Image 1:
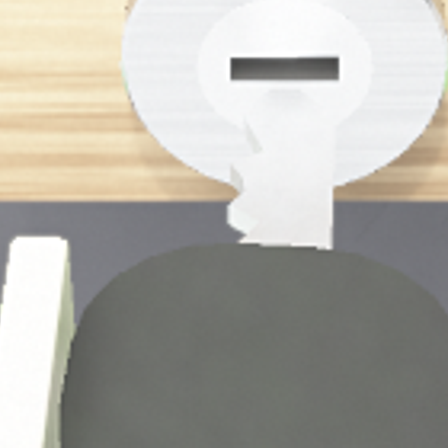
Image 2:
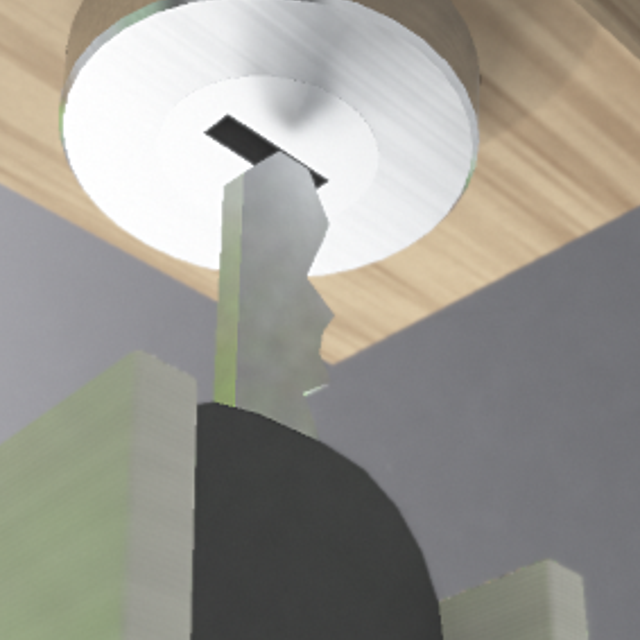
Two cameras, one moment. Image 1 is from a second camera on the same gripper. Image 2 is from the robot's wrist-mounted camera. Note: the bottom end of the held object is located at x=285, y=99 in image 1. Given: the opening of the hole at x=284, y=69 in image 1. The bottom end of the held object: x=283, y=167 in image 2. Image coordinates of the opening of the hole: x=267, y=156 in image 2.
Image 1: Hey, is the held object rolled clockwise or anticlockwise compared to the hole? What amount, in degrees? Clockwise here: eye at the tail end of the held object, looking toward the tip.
clockwise, 1°
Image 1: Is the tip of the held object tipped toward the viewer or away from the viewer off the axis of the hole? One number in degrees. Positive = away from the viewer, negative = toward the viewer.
0
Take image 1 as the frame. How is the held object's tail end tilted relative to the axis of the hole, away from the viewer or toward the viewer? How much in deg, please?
0°
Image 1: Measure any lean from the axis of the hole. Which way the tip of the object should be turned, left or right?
It should be turned to the left.
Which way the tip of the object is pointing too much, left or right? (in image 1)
It points too much to the right.
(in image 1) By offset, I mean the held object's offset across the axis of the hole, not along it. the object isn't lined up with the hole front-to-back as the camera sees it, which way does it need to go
forward, toward the camera
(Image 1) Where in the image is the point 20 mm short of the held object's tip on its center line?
x=273, y=274
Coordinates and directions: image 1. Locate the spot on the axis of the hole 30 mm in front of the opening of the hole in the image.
x=286, y=342
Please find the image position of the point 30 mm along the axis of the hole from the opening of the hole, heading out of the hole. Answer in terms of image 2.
x=235, y=595
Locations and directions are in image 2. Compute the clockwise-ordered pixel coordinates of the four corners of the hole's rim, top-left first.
x=202, y=132, x=227, y=112, x=330, y=180, x=304, y=197
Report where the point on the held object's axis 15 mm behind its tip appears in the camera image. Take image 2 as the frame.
x=277, y=382
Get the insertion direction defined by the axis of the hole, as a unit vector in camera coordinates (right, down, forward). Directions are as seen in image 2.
[0.06, -0.94, 0.33]
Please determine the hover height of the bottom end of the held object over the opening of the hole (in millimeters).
1.8 mm
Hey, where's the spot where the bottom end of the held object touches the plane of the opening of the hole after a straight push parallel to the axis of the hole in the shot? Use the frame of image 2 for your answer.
x=285, y=144
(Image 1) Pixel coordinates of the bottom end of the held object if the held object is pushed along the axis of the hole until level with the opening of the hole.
x=284, y=85
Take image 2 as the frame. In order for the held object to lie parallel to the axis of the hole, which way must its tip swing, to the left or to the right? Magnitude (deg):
right, 2°
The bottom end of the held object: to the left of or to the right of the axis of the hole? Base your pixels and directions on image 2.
right
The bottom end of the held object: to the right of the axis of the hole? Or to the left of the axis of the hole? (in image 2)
right
